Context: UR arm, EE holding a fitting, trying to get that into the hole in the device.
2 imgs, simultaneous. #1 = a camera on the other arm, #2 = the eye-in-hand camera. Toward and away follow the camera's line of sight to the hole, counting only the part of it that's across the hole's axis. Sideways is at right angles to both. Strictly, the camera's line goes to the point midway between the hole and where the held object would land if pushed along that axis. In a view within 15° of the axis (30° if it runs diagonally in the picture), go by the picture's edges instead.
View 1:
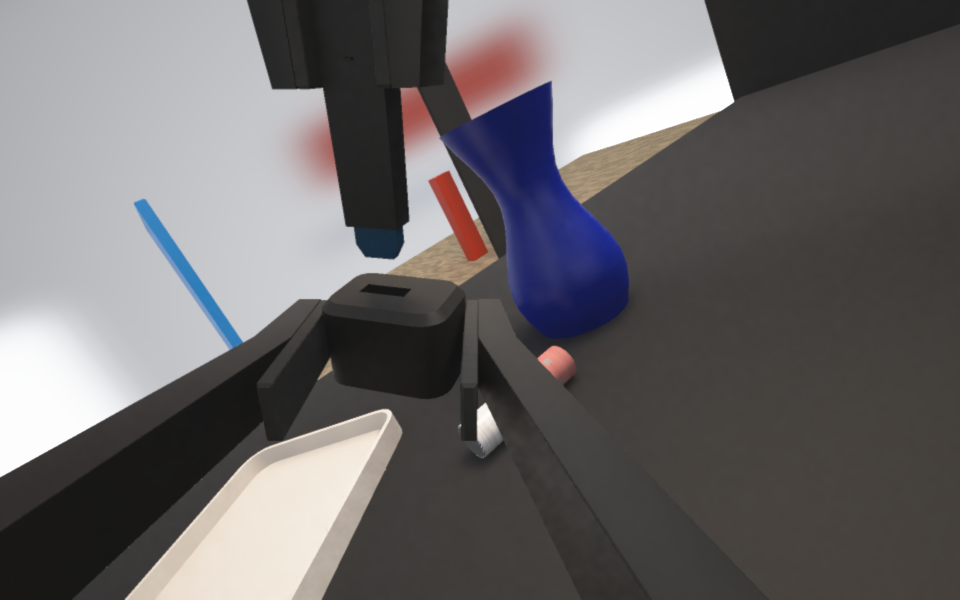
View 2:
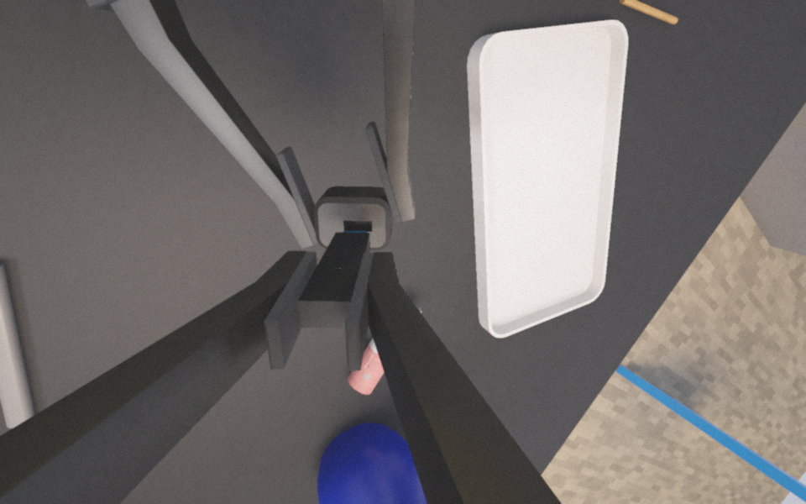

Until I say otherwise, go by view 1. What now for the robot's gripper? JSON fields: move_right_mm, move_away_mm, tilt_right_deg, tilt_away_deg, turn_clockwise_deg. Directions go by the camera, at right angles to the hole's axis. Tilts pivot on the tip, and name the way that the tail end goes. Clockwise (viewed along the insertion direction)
{"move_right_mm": 0.0, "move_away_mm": -0.3, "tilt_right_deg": 0, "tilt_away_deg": -1, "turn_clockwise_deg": 0}
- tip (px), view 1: (381, 256)
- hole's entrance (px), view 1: (385, 290)
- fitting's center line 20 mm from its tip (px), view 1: (368, 138)
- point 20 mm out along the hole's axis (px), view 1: (373, 179)
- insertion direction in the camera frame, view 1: [0.02, 0.90, 0.44]
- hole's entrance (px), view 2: (357, 226)
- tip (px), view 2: (355, 234)
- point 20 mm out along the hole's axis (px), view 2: (348, 250)
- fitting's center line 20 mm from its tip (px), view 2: (345, 261)
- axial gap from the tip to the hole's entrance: 6 mm
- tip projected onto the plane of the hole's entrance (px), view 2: (358, 227)
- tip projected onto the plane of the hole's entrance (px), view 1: (385, 289)

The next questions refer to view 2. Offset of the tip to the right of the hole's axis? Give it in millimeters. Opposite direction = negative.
0
